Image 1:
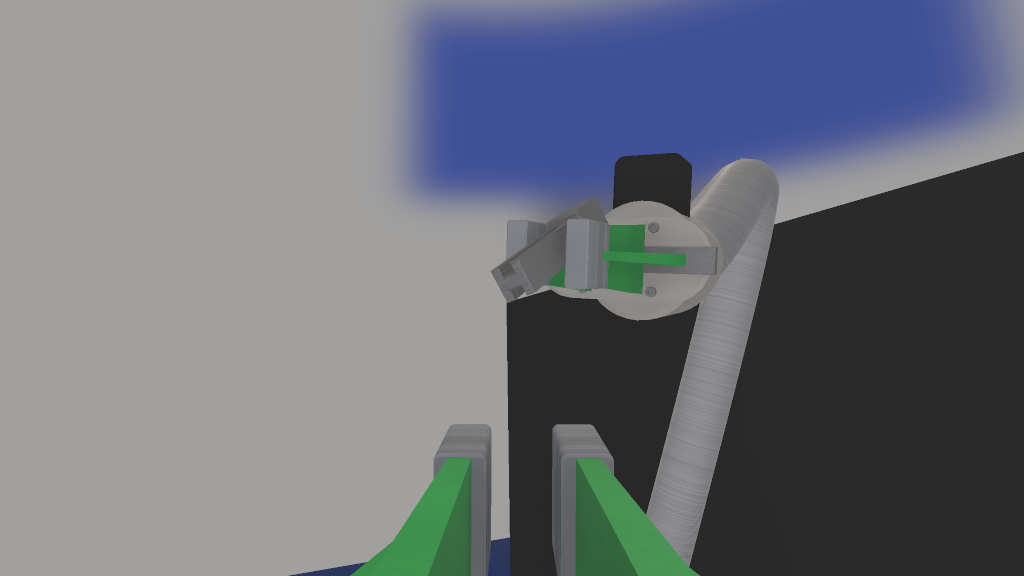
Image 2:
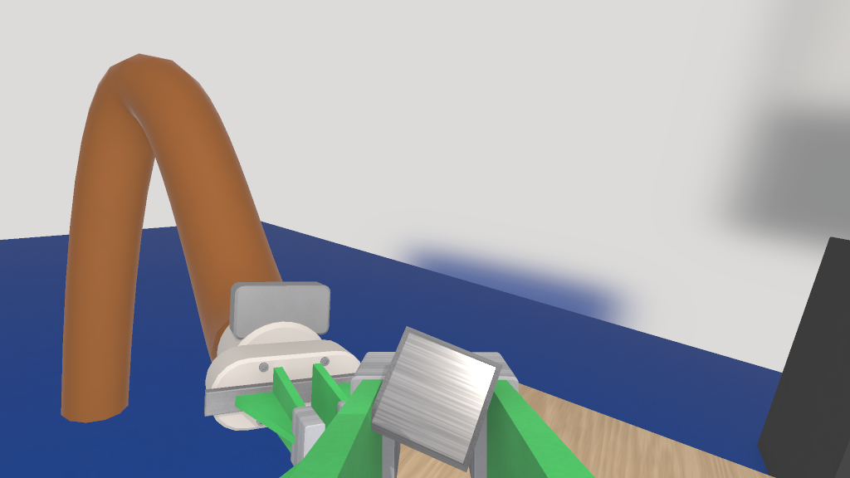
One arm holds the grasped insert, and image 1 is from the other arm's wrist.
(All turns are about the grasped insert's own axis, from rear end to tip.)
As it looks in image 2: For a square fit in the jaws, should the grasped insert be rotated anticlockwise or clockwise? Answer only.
Anticlockwise

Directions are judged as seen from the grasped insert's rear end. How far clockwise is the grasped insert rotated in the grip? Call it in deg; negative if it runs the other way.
21.9

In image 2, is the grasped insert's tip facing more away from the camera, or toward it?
Away
